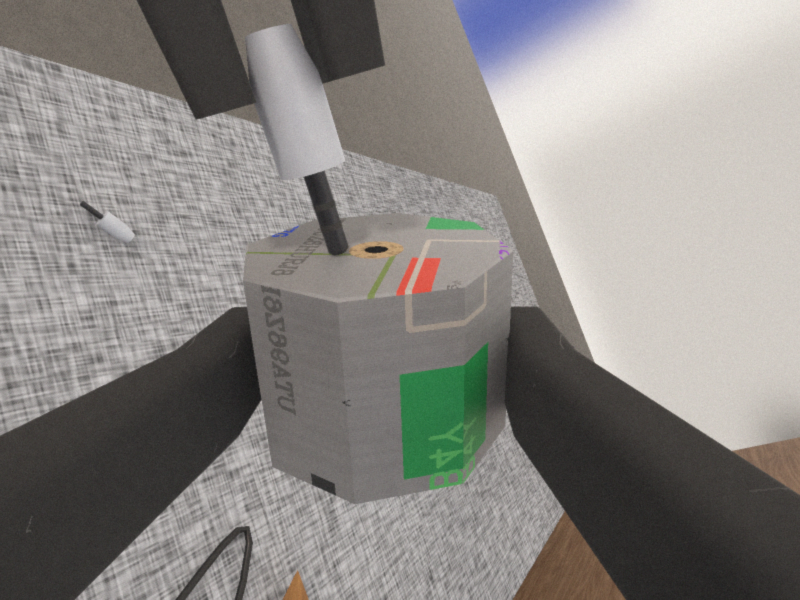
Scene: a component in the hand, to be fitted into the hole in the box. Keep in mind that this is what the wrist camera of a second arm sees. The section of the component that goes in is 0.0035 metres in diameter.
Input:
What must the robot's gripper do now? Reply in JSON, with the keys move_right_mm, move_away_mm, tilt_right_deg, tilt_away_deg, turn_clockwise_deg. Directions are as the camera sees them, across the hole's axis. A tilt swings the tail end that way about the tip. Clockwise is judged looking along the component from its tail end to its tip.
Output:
{"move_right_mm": 6.1, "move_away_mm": 1.5, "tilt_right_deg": 13, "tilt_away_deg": -1, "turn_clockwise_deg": 0}
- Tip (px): (339, 252)
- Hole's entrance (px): (376, 249)
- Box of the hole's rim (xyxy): [364, 246, 388, 253]

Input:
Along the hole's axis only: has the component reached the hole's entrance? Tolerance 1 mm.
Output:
Yes
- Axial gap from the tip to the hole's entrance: 0 mm
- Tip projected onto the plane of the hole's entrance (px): (339, 254)
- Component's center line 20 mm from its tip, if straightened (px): (329, 125)
